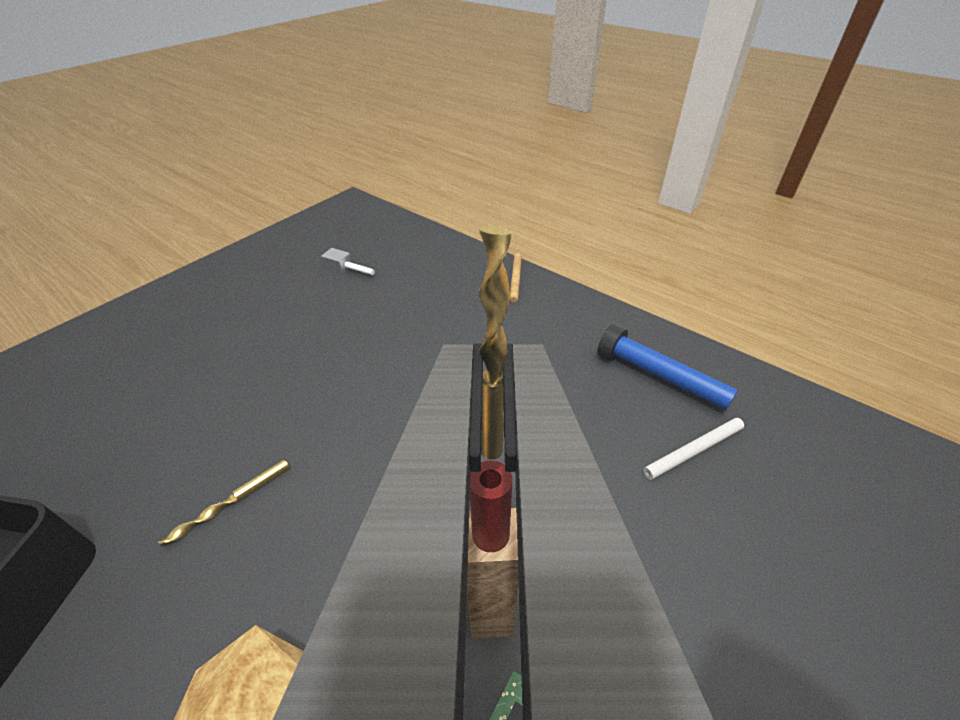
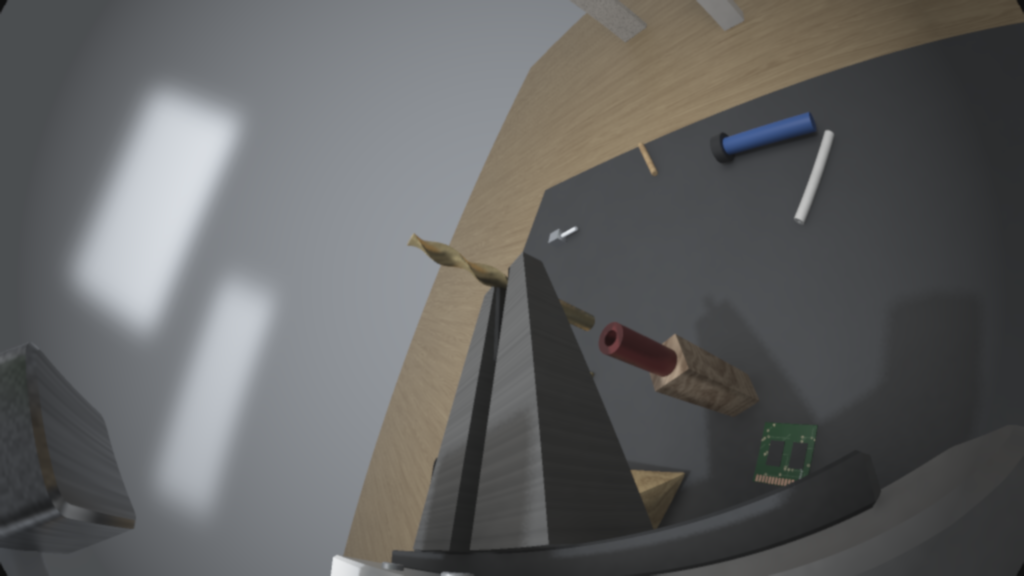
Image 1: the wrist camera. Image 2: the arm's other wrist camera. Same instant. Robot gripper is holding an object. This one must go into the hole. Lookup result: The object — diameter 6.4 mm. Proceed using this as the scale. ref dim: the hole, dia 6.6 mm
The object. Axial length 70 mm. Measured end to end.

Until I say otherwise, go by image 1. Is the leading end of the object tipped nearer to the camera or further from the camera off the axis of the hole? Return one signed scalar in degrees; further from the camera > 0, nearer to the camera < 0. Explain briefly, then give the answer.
If it were straight, the object would be seen about 35° from end-on
It's seen about 35° from end-on
Its back end leans 35 - 35 = 0°
=> 0
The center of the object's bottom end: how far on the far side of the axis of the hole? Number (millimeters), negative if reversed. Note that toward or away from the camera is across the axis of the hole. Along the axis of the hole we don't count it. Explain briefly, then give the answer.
Image 1: leading end at (491, 451), hole at (490, 478)
Image 2: leading end at (590, 323), hole at (610, 338)
Let g be the gap along the axis, d the offset away from image 1's camera, and s the offset to the right in image 1
s ≈ 0.3 mm
In image 1 it looks 7.6 mm out along the axis: 0.52 g + 0.85 d = 7.6
In image 2 it looks 9.1 mm out along the axis: 0.76 g + 0.49 d - 0.43 s = 9.1
Solving: g = 10.5 mm, d = 2.5 mm
=> 2.5
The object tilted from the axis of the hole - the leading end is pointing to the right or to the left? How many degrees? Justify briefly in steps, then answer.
Leading end at (491, 451)
50 mm back along its center line: (493, 316)
If it were straight, that would be at (491, 316)
The difference has a component of 2.7 px to the right
At about 4.69 px/mm, that's 2.7 / 4.69 = 0.6 mm
Its back end leans asin(0.6 / 50) = 1° that way, so its leading end points to the left
=> left, 1°
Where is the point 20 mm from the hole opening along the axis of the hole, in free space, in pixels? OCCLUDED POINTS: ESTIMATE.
(490, 438)
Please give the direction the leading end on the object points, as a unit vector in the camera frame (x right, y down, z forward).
[-0.01, 0.70, 0.72]
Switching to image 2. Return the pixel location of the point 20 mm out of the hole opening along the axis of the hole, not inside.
(570, 320)
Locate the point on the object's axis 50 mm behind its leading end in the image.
(470, 267)
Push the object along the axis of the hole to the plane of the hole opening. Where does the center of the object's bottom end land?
(609, 332)
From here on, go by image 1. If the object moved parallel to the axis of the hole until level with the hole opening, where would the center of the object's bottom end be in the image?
(491, 471)
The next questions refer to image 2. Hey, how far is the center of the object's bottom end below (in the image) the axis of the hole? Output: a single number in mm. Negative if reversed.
-1.9
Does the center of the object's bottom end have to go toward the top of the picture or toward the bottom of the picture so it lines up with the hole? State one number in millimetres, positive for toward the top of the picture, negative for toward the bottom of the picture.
-1.9
